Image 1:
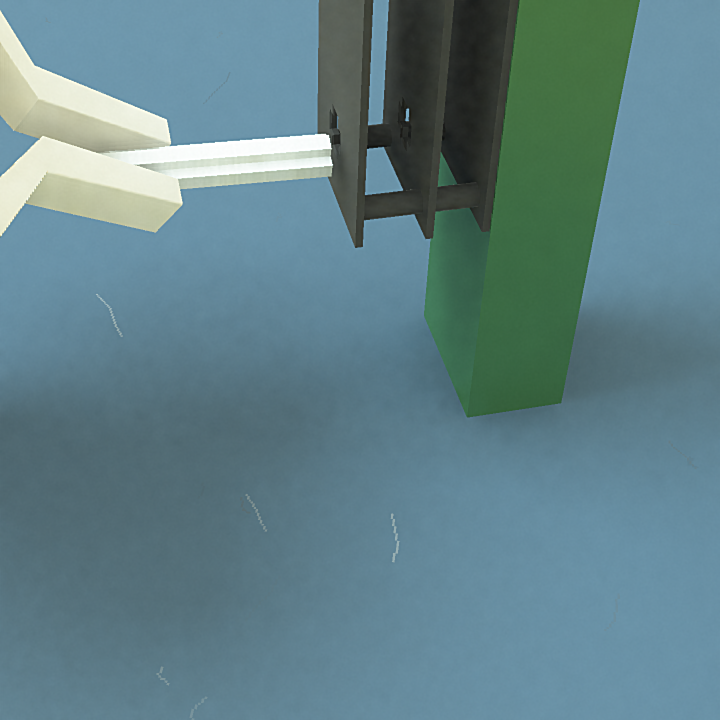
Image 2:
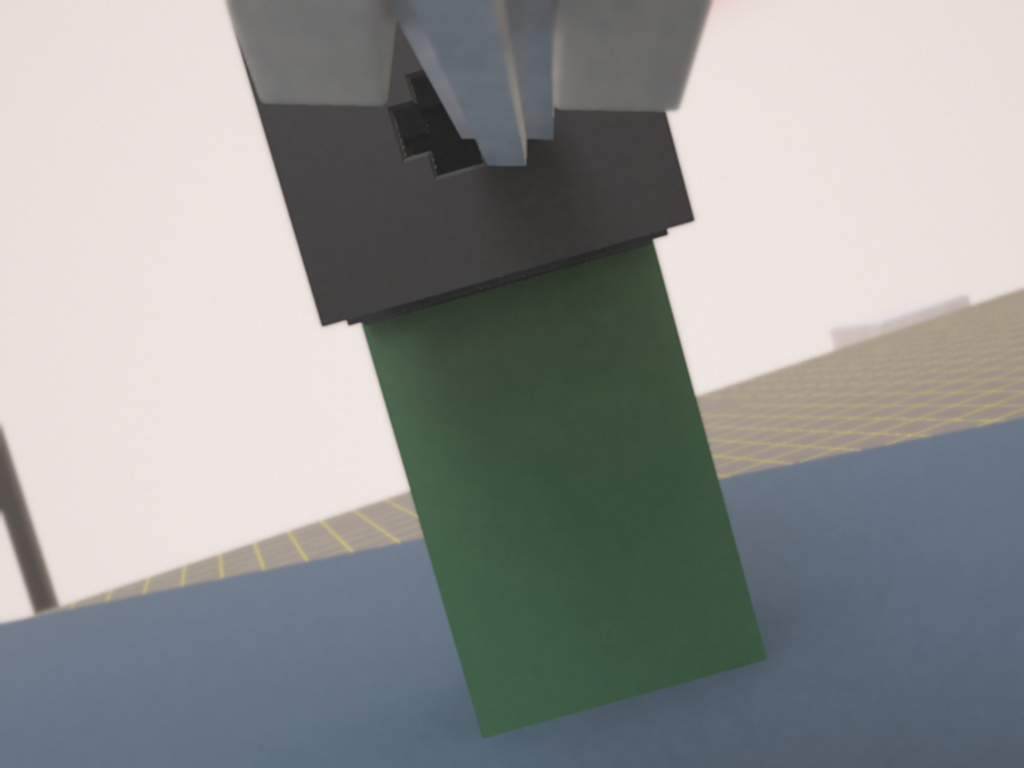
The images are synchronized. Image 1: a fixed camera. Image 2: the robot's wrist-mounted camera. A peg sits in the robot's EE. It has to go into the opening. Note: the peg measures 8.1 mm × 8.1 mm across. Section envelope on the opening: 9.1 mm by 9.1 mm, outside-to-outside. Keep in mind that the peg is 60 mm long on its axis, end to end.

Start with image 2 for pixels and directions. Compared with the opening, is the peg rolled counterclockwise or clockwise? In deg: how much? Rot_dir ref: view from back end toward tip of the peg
17° clockwise

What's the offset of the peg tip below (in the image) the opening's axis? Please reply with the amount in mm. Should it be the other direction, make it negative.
0.4

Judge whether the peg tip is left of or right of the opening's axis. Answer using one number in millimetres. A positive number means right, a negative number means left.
5.5

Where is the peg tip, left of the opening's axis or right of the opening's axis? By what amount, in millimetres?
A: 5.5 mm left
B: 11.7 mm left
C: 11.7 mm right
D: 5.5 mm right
D

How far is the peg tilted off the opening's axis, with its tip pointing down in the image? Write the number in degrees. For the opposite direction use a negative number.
-1

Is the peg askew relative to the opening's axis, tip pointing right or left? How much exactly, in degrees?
3° right

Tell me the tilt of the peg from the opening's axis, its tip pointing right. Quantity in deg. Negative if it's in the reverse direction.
3
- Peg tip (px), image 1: (328, 155)
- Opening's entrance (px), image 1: (334, 131)
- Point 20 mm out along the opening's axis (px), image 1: (237, 142)
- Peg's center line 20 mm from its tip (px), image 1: (228, 163)
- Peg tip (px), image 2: (507, 119)
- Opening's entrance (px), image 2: (446, 120)
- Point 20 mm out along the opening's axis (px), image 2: (428, 60)
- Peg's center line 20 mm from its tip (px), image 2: (493, 62)
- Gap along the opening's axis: 2.4 mm
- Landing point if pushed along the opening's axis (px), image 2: (507, 124)
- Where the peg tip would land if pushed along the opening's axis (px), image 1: (340, 153)
